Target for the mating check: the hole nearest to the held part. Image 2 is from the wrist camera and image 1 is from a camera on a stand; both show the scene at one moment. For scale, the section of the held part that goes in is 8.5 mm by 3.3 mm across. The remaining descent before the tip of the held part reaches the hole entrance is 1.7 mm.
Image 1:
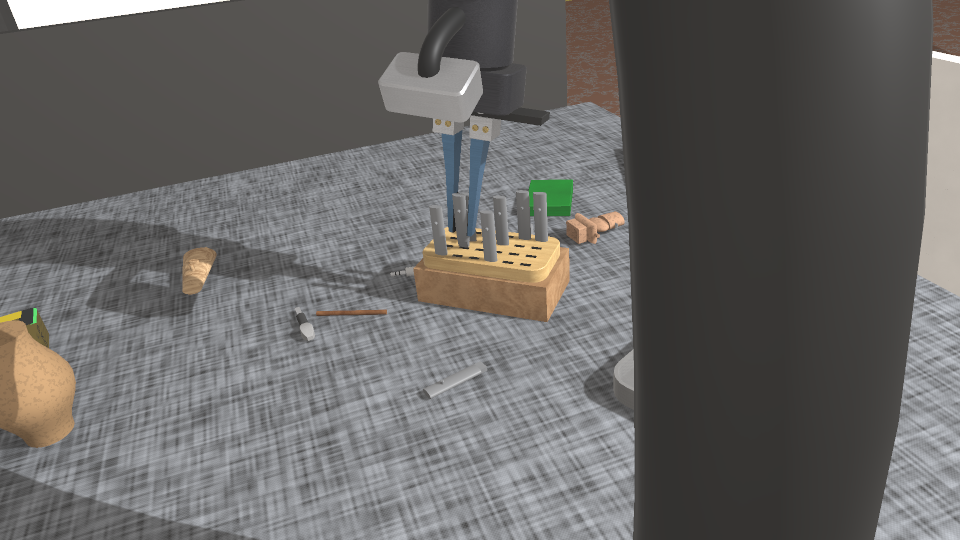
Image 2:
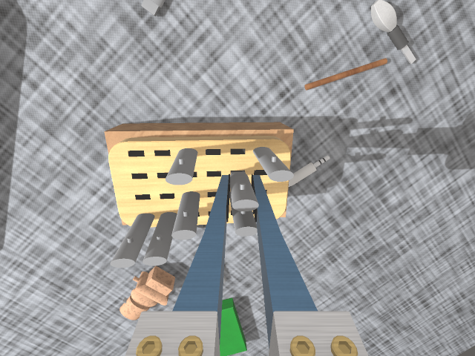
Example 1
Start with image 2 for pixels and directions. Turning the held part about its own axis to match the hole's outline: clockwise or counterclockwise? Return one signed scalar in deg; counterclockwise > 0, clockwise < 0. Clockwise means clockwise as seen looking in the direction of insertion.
0.0
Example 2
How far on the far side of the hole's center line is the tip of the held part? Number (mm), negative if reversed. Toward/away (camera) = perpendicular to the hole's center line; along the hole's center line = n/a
-0.1
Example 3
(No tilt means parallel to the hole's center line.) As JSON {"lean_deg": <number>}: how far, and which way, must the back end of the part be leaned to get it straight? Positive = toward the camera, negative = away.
{"lean_deg": -5.1}
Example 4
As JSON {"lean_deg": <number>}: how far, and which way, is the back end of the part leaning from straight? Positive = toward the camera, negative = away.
{"lean_deg": 5.1}
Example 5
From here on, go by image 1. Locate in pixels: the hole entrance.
(464, 247)
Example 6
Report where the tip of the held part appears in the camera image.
(464, 245)
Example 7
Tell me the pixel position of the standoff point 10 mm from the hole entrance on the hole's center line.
(463, 236)
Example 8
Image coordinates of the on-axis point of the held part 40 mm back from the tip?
(459, 203)
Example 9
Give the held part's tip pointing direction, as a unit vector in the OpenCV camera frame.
[0.08, 0.81, 0.59]
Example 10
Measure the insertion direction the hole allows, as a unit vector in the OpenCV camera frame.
[0.09, 0.86, 0.51]
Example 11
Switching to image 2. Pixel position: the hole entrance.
(237, 173)
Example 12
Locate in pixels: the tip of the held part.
(237, 174)
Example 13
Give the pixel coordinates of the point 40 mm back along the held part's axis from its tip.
(243, 198)
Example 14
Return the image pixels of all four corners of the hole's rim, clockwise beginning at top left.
(230, 170), (244, 170), (244, 175), (230, 176)
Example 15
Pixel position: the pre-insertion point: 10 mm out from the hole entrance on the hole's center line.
(239, 179)
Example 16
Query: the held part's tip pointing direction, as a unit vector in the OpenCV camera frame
[-0.06, -0.28, 0.96]
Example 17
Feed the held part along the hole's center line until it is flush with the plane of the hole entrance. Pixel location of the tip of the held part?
(237, 173)
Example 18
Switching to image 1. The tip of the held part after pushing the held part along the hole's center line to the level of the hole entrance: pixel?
(464, 247)
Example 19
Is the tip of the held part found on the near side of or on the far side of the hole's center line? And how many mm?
Near side, 0.1 mm
